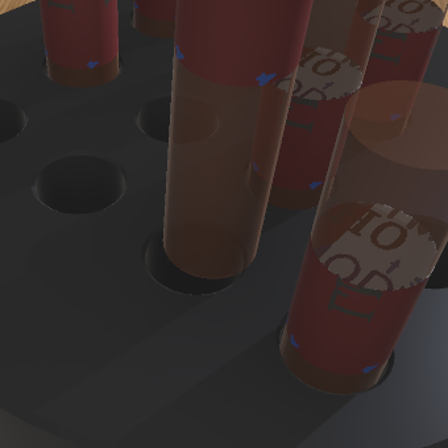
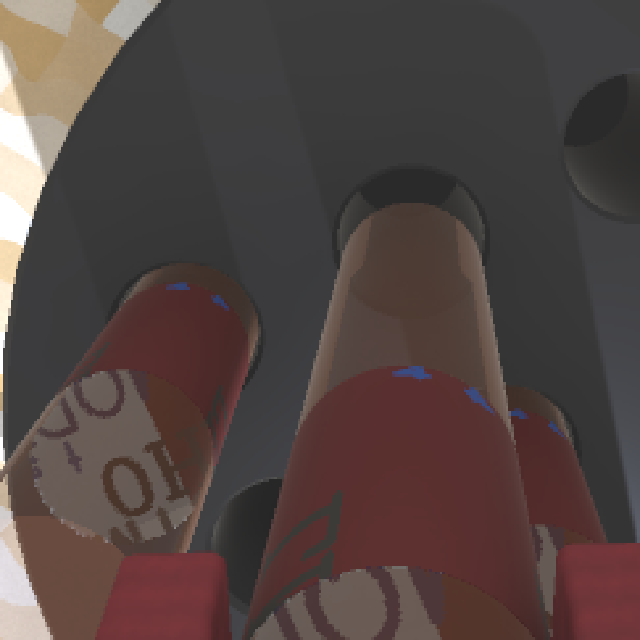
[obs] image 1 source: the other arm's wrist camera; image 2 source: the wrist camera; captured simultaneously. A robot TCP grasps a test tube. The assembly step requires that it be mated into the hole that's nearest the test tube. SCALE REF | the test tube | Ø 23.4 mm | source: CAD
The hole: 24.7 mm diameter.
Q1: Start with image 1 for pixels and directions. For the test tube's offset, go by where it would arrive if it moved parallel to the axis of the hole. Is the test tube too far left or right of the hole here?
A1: right
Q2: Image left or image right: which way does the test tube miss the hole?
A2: Image right
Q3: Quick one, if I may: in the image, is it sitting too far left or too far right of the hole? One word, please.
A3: right
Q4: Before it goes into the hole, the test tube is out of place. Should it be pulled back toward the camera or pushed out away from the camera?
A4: Pulled back
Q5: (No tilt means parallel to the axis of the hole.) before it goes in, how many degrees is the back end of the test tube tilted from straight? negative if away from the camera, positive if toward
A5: +2°
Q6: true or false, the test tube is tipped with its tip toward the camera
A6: false
